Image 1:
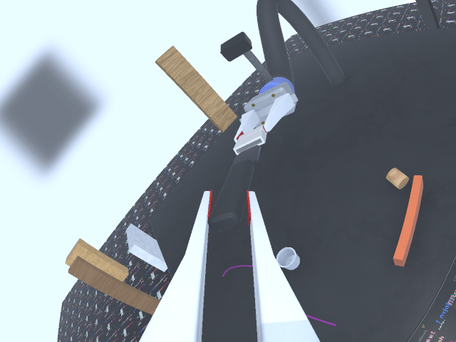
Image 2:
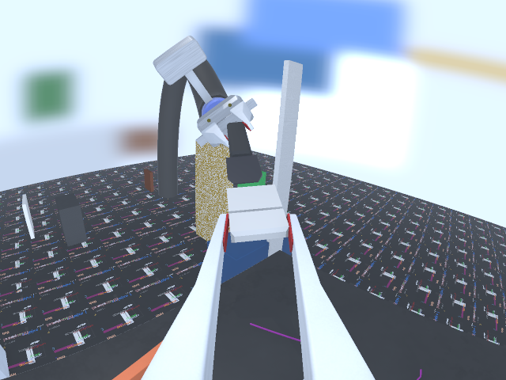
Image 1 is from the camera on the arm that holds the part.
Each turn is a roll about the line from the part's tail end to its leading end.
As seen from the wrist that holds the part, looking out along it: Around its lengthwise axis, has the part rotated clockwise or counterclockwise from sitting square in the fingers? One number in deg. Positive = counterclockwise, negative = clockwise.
30
